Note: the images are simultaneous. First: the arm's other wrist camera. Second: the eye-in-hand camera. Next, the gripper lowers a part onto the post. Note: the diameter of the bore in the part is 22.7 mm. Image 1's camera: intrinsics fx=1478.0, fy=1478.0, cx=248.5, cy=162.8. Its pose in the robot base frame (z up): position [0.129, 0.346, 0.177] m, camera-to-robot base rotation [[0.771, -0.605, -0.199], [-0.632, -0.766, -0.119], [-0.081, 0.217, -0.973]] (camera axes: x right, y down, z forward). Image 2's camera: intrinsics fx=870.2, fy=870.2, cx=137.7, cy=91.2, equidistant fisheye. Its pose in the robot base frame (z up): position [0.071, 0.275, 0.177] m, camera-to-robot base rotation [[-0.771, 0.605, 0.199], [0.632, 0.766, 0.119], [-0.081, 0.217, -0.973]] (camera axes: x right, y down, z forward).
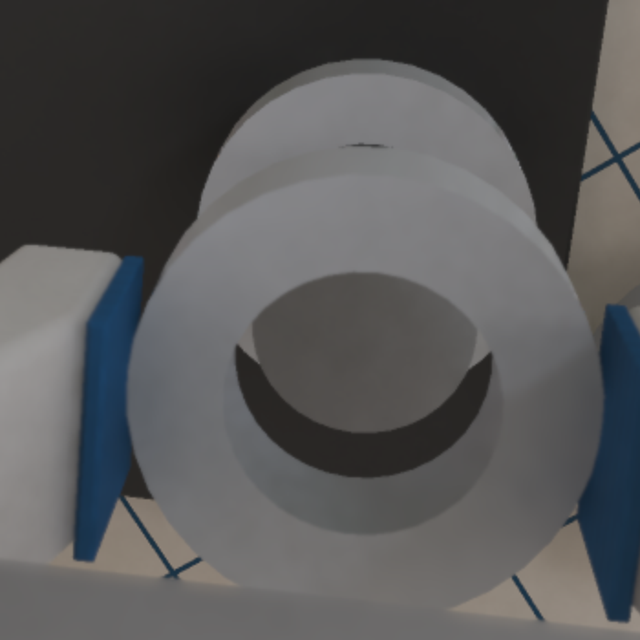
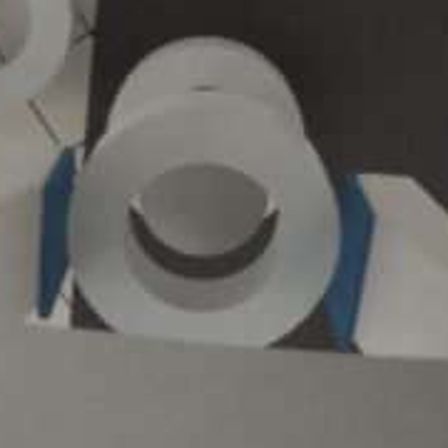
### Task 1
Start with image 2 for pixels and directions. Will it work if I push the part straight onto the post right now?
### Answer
Yes. It's lined up and straight, so push it straight on.
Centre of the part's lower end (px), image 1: (362, 358)
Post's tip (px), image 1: (363, 327)
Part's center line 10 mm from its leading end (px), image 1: (362, 401)
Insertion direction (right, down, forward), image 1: [0.08, -0.22, 0.97]
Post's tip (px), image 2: (203, 195)
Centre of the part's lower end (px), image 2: (203, 212)
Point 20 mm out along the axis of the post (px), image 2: (202, 243)
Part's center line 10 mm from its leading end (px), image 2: (203, 237)
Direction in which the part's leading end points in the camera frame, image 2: [0.08, -0.21, 0.97]
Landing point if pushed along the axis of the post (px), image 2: (204, 195)
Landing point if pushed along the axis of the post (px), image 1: (363, 328)
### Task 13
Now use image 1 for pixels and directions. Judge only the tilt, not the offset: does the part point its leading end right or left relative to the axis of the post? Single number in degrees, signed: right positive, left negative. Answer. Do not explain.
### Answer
0
